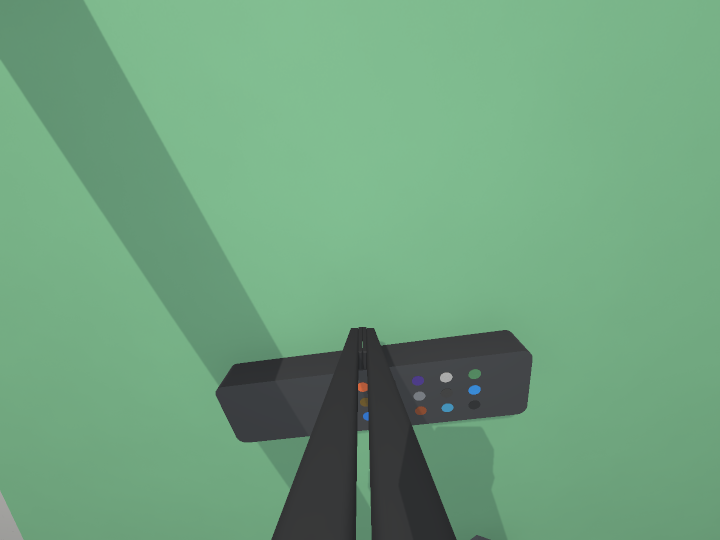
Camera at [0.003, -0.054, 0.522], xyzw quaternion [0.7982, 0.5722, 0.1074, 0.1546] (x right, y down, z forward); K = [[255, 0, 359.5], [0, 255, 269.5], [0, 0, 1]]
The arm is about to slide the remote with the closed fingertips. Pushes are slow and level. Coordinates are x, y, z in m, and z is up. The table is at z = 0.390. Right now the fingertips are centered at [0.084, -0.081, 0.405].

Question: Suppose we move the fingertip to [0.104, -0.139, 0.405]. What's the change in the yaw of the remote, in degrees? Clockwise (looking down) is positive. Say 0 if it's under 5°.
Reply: -8

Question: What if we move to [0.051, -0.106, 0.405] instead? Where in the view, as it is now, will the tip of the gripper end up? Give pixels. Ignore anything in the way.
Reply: [296, 297]

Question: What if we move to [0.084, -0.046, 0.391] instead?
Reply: [418, 304]

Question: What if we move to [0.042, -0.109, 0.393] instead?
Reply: [289, 275]

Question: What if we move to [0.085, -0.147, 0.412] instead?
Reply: [250, 375]

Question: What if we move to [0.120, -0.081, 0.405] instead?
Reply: [381, 381]

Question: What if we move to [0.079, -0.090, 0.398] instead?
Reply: [344, 324]
